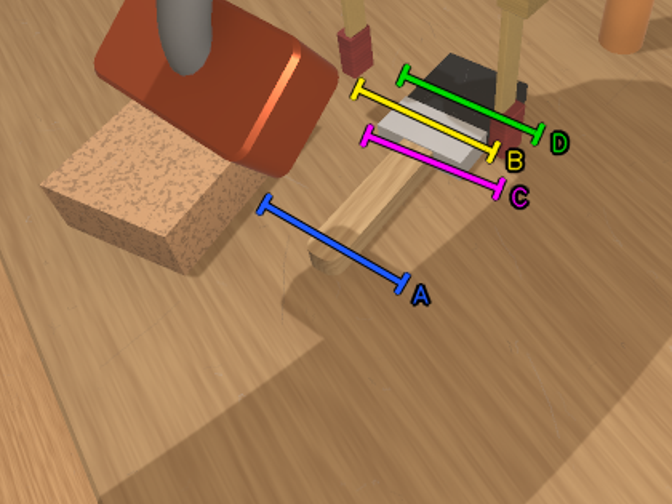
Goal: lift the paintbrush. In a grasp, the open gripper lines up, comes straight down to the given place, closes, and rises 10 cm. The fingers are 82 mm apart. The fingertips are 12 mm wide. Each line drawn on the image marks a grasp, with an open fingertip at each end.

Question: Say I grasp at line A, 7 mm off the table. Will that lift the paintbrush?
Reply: Yes
